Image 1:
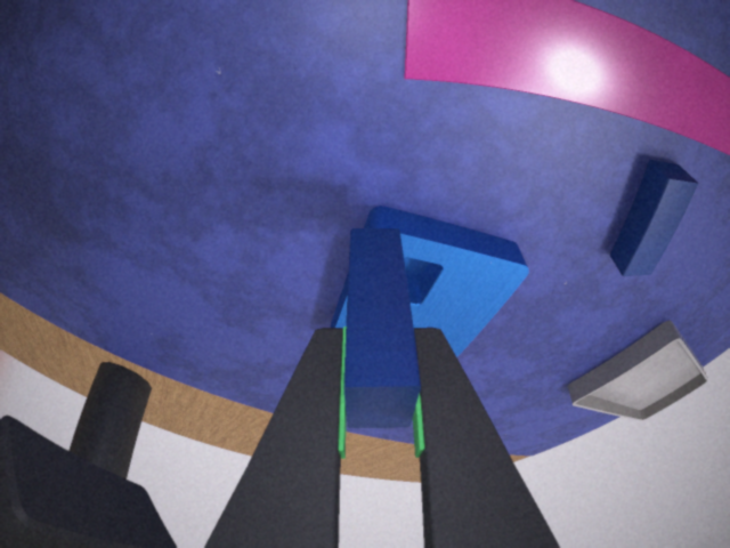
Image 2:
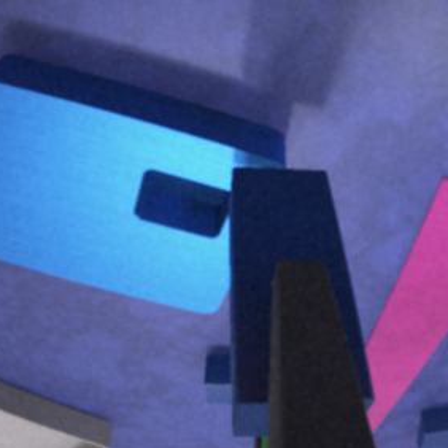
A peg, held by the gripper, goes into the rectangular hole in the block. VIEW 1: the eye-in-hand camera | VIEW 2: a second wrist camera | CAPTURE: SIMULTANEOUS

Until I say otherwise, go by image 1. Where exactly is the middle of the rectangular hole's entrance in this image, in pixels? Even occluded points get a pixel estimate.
[411, 282]
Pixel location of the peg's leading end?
[374, 255]
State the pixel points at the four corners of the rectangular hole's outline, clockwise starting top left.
[399, 256], [444, 266], [420, 305], [379, 297]
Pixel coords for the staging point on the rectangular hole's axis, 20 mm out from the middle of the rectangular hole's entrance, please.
[415, 326]
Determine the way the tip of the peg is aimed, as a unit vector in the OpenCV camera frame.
[-0.01, -0.67, 0.75]
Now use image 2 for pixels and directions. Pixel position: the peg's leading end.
[276, 194]
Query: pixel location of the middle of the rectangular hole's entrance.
[182, 206]
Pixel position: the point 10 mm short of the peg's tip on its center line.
[280, 227]
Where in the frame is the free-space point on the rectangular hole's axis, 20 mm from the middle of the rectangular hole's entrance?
[171, 266]
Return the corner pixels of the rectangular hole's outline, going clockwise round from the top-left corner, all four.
[145, 167], [237, 194], [216, 239], [132, 217]
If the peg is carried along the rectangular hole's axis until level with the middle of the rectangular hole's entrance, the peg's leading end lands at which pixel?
[276, 168]
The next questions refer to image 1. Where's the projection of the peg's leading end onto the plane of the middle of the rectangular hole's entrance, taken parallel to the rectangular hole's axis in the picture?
[374, 236]
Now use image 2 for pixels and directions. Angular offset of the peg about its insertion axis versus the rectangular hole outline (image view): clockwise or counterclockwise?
counterclockwise
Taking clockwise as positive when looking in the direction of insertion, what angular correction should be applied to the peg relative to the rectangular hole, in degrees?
16°
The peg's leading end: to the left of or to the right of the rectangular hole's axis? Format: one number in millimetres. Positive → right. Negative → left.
21.4
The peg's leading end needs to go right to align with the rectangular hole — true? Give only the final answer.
no
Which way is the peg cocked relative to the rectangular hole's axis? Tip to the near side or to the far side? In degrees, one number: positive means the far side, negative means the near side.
-1
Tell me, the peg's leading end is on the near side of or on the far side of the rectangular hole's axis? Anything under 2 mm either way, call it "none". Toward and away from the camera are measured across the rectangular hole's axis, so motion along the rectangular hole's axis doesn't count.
near side
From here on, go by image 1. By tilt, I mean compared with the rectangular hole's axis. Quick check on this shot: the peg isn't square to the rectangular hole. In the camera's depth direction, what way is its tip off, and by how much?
Away from the camera, 4°
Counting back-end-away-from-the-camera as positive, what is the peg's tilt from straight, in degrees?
-4 degrees
